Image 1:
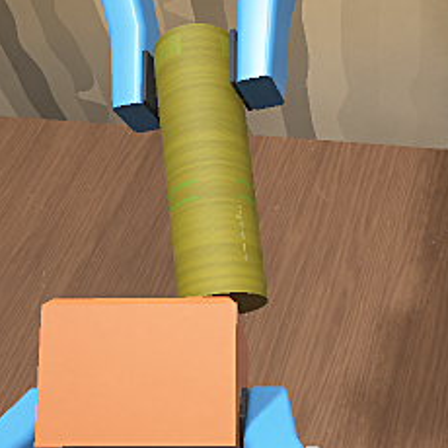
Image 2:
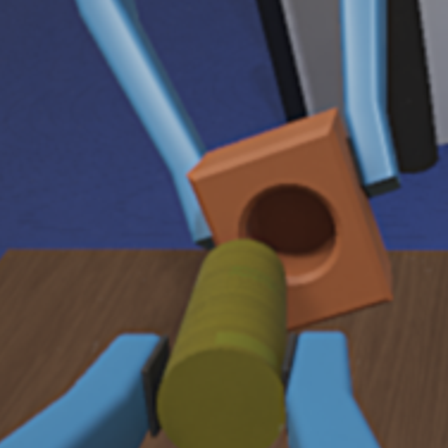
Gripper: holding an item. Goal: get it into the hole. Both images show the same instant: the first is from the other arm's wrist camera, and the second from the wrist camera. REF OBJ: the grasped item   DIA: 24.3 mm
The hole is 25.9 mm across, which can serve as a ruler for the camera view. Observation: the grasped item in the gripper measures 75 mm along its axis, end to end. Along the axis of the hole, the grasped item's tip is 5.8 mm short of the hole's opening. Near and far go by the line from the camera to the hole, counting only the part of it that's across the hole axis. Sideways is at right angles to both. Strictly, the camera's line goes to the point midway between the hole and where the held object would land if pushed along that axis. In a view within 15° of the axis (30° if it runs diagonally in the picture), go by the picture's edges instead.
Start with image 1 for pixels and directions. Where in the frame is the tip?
(223, 305)

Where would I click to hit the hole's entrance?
(159, 321)

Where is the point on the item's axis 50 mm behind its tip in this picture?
(204, 134)

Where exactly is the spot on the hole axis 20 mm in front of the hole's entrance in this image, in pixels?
(160, 247)

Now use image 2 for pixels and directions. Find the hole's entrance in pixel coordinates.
(290, 235)

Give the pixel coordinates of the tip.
(243, 281)

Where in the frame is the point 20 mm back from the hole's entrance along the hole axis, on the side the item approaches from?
(282, 258)

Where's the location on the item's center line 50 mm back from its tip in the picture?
(231, 353)

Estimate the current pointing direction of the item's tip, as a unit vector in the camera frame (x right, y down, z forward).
[-0.06, -0.34, 0.94]

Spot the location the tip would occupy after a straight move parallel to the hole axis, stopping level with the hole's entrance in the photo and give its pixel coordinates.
(246, 274)

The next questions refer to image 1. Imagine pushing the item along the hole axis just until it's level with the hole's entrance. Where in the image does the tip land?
(223, 326)

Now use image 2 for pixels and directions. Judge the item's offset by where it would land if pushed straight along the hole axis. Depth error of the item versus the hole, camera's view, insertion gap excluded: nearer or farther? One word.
farther

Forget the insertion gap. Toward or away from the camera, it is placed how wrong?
Too far away from the camera

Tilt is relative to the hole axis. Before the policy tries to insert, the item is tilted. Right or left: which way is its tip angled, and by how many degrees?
Left, 5 degrees

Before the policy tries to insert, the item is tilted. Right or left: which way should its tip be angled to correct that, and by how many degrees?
Right, 5 degrees

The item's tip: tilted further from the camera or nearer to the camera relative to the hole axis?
Further

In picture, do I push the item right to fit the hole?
Yes

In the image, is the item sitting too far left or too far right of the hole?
Left

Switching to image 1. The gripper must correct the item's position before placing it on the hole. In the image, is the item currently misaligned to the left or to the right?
To the right

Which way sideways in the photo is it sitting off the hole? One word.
right
